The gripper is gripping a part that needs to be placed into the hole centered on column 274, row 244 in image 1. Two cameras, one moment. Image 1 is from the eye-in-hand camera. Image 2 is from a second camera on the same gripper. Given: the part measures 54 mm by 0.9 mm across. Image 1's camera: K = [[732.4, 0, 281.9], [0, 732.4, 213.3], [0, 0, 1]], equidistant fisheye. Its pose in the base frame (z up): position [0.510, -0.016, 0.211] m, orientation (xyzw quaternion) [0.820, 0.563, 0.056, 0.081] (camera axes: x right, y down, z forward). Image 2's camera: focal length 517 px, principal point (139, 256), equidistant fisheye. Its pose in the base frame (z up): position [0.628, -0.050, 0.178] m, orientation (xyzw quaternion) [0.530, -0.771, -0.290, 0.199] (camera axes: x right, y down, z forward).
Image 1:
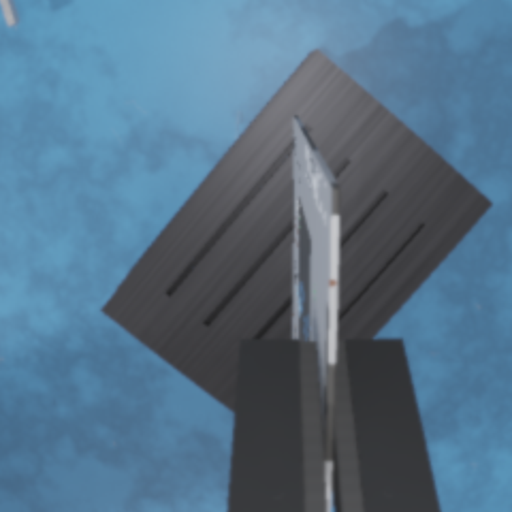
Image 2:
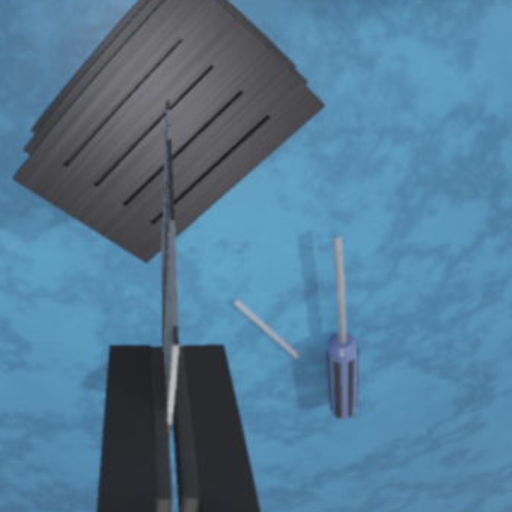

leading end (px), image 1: (295, 233)
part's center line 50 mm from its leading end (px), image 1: (310, 310)
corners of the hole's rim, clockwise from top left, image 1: (343, 158), (349, 163), (209, 324), (204, 320)
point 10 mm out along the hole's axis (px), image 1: (274, 254)
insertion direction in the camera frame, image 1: [0.00, -0.20, 0.98]
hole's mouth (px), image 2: (179, 150)
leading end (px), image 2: (165, 183)
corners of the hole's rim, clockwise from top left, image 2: (123, 202), (238, 90), (241, 94), (127, 205)
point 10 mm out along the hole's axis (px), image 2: (181, 167)
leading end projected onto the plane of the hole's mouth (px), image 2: (163, 164)
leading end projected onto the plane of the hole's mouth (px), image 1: (294, 223)

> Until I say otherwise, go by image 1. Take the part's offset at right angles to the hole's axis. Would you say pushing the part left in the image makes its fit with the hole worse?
No

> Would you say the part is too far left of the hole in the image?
No

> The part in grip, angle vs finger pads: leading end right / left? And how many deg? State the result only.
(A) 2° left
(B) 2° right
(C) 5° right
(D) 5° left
A

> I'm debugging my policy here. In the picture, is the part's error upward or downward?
Upward

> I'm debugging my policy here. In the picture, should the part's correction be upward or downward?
Downward

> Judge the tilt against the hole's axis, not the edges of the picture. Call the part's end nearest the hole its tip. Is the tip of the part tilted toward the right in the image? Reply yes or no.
no

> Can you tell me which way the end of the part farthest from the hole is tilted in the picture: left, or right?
Right

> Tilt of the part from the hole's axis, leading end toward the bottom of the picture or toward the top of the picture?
up

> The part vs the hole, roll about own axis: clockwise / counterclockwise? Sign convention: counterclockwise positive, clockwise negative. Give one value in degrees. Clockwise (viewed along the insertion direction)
40

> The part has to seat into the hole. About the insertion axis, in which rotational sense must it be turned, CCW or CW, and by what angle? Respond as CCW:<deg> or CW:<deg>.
CW:40
